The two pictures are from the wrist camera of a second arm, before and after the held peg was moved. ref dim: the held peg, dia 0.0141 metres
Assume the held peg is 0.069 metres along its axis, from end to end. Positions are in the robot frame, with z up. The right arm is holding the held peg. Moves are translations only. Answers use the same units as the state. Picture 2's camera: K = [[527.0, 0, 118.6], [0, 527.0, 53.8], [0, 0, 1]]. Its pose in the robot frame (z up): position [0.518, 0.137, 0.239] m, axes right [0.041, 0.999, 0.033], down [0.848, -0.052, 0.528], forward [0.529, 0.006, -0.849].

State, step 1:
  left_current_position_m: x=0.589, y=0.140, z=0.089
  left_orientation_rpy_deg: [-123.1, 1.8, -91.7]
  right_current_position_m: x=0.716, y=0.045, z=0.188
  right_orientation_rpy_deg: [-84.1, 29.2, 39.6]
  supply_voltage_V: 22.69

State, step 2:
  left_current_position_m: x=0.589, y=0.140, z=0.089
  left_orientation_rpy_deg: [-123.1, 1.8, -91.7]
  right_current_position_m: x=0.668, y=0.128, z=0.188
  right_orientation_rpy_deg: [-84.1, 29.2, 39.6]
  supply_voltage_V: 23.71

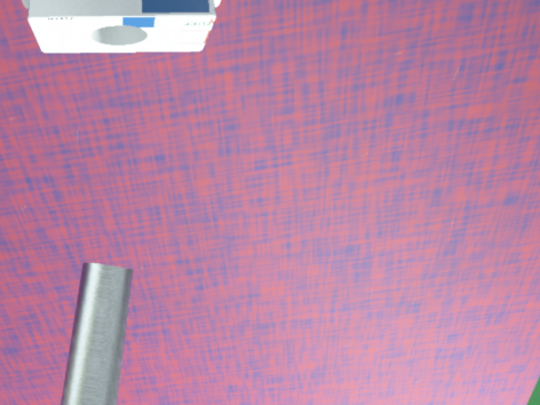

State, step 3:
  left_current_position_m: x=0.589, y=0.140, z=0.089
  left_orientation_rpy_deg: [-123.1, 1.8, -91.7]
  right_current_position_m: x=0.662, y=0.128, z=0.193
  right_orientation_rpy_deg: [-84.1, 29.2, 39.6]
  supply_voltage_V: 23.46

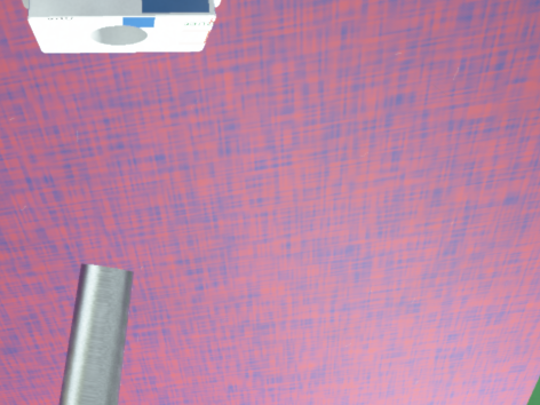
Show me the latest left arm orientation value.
[-123.1, 1.8, -91.7]

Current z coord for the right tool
0.193 m

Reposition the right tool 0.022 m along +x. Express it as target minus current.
x=0.022, y=0.000, z=0.000

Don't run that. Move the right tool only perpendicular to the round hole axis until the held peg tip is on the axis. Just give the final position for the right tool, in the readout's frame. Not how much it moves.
x=0.665, y=0.132, z=0.191
